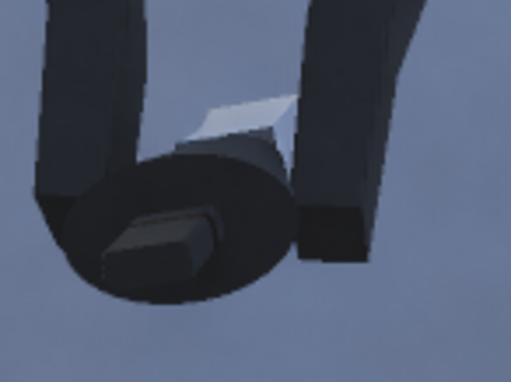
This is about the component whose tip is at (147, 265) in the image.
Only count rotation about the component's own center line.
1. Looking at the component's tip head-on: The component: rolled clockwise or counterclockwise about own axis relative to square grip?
Counterclockwise
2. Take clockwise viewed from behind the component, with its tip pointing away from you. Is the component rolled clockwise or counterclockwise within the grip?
Clockwise
